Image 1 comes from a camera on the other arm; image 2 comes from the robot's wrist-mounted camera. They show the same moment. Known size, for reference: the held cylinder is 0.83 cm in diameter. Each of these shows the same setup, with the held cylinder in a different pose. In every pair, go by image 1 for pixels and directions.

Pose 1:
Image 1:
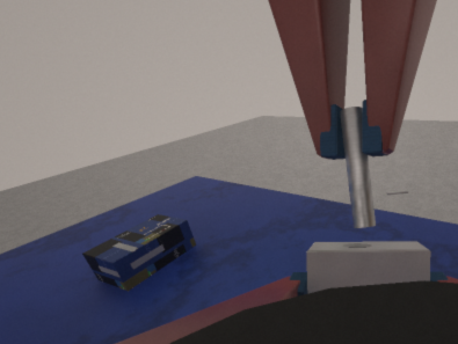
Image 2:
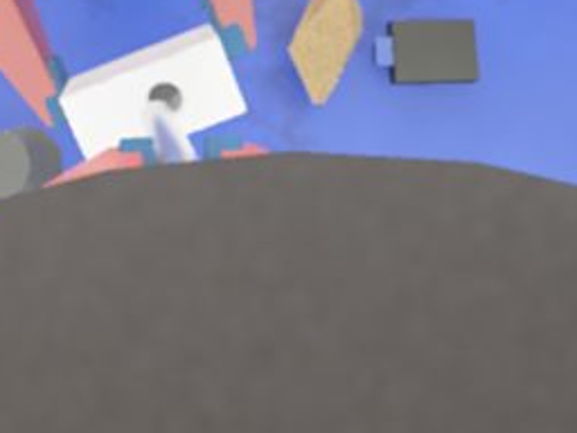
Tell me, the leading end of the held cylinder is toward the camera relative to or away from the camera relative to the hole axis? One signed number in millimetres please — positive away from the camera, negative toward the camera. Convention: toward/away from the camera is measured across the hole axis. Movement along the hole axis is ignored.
1.3
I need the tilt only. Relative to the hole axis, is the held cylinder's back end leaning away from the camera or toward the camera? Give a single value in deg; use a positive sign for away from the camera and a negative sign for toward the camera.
3
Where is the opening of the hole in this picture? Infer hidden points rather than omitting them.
(357, 245)
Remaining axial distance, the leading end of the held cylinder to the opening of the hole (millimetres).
6.9 mm

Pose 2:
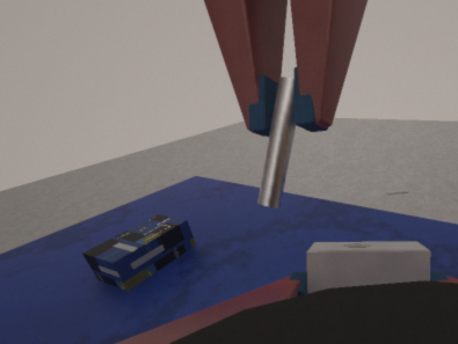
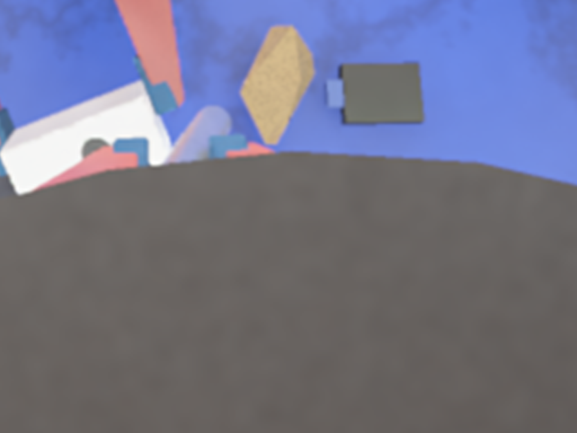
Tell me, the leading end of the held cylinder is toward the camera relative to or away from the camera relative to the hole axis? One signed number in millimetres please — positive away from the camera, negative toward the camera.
2.5
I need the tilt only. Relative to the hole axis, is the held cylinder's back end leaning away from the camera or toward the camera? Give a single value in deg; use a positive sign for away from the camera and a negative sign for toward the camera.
-8
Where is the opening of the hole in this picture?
(357, 245)
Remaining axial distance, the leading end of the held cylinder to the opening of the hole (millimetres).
15.8 mm
